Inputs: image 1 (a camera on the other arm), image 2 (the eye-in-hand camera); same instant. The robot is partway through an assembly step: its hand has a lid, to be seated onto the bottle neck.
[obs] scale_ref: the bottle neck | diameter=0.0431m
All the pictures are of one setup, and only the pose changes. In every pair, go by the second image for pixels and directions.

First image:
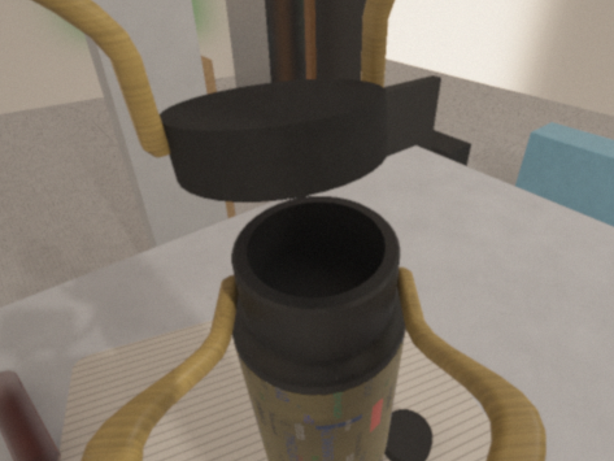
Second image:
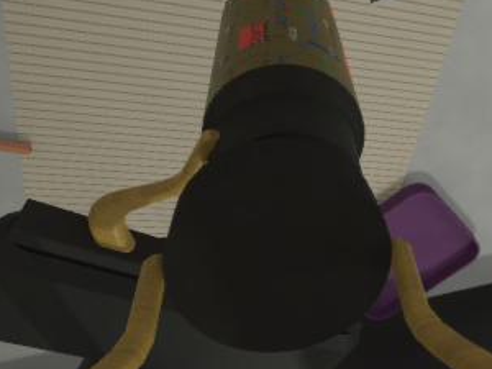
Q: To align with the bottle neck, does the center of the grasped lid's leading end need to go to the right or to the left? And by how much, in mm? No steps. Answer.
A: 2.7 mm right
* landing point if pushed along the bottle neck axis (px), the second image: [276, 171]

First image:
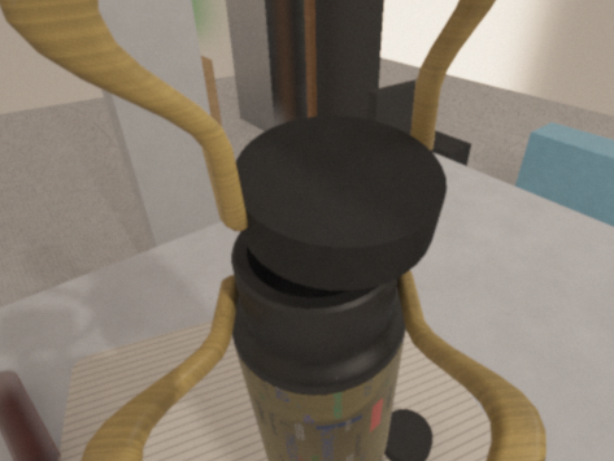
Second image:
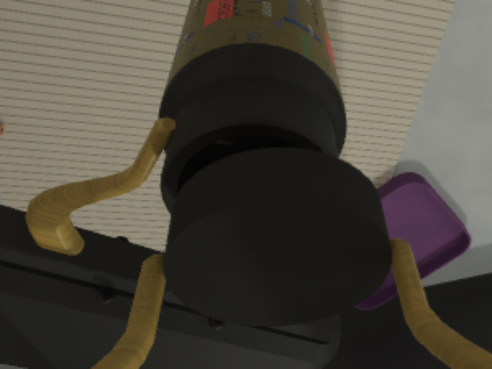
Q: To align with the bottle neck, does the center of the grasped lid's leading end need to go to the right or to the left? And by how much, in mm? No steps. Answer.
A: 6.0 mm left
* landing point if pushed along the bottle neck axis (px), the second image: [278, 196]

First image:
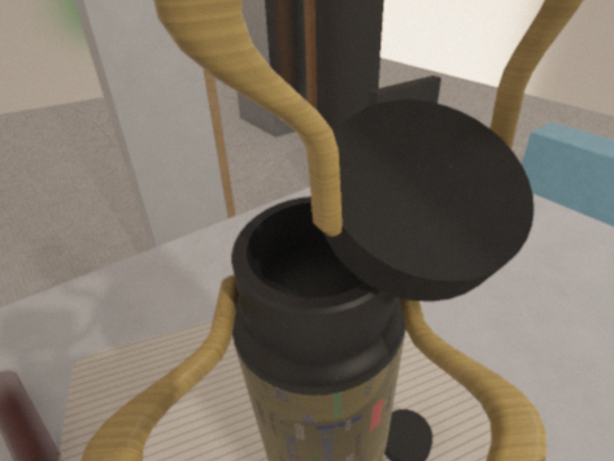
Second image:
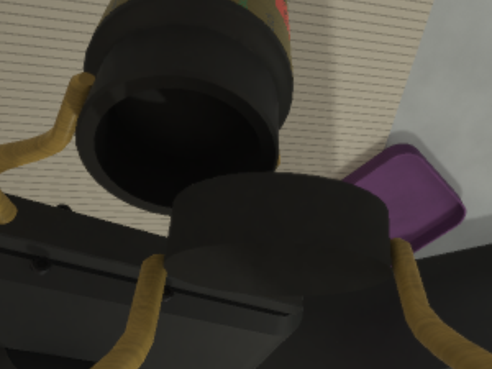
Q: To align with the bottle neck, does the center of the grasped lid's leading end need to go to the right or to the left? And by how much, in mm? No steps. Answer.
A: 23.1 mm left
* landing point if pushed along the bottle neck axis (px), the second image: [281, 185]

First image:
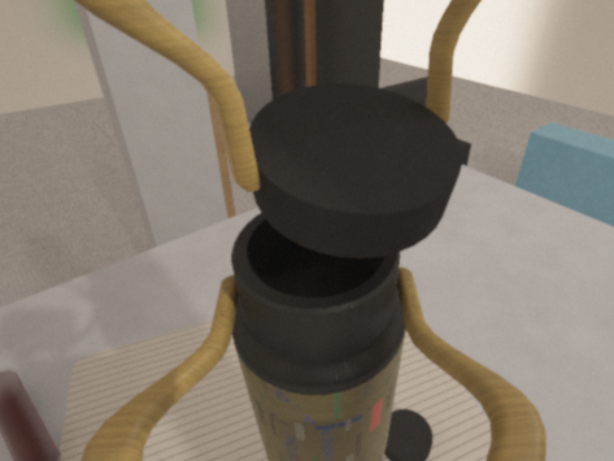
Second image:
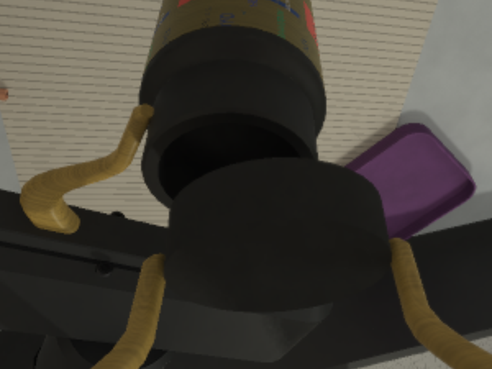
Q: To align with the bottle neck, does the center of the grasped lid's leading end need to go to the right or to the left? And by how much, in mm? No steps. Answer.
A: 10.7 mm left
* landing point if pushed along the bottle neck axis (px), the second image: [276, 171]
